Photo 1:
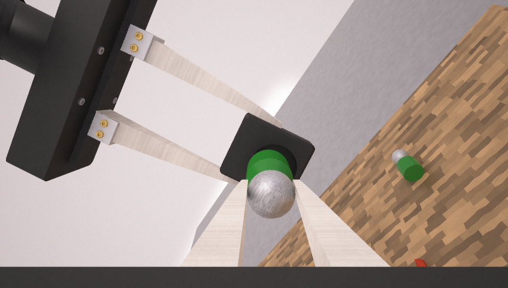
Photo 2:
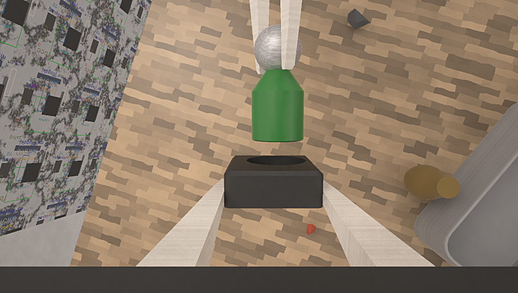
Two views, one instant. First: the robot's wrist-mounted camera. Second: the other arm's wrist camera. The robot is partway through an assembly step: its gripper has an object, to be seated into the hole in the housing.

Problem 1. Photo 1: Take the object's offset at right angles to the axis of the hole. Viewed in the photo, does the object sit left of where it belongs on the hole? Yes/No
Yes

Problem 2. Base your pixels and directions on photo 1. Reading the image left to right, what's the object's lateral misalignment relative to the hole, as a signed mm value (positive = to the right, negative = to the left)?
-3.4 mm

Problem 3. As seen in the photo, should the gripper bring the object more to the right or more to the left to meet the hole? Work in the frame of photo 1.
It should bring it more to the right.

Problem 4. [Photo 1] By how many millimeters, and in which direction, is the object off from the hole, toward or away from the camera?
2.0 mm toward the camera

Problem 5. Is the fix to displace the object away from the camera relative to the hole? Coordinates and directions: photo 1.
Yes
